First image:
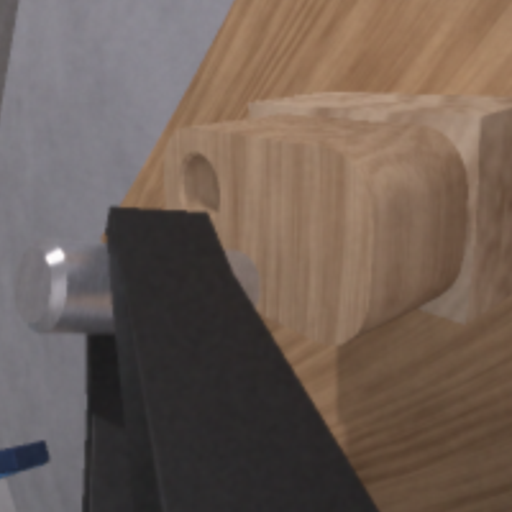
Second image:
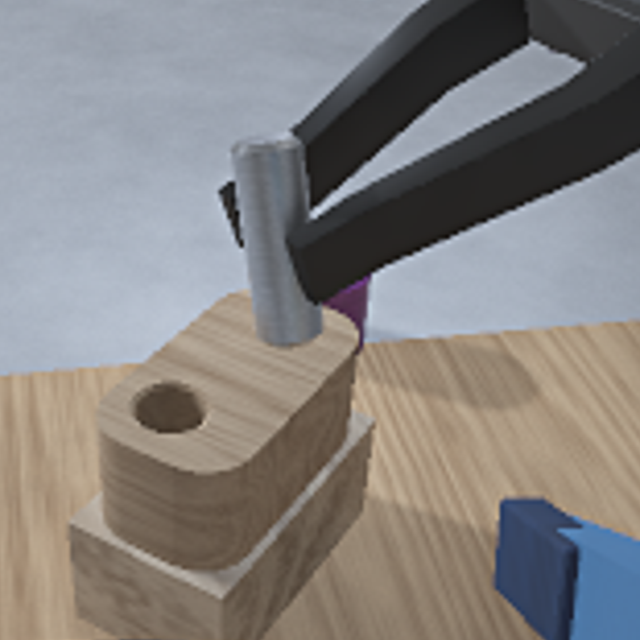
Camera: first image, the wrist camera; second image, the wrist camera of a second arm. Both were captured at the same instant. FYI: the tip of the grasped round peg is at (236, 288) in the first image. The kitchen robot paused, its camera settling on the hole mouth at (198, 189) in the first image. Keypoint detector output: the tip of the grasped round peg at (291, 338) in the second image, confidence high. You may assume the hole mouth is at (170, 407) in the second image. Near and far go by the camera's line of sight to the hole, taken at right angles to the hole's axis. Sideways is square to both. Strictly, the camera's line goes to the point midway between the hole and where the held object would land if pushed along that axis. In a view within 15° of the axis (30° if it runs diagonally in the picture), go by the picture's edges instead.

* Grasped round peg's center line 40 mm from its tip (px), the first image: (45, 285)
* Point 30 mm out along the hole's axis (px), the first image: (69, 211)
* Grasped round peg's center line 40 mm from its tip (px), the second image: (266, 149)
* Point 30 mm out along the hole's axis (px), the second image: (169, 280)
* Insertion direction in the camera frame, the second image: [0.02, 0.79, 0.61]
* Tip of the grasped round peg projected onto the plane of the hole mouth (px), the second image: (289, 368)
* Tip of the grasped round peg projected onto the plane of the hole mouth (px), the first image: (269, 278)
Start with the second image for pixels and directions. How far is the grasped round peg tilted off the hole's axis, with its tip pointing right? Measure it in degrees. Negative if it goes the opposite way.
9
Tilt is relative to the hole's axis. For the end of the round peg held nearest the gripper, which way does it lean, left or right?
left
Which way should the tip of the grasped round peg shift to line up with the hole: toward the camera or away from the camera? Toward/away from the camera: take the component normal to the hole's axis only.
Toward
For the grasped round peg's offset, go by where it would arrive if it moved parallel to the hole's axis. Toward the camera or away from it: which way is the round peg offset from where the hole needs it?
Away
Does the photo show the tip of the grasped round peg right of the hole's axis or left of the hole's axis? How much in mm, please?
Right, 24.2 mm
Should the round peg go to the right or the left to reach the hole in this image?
The left
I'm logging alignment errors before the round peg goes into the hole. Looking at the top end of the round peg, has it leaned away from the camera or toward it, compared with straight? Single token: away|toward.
away
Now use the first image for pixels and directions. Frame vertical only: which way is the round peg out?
Toward the bottom
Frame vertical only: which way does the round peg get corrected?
Toward the top
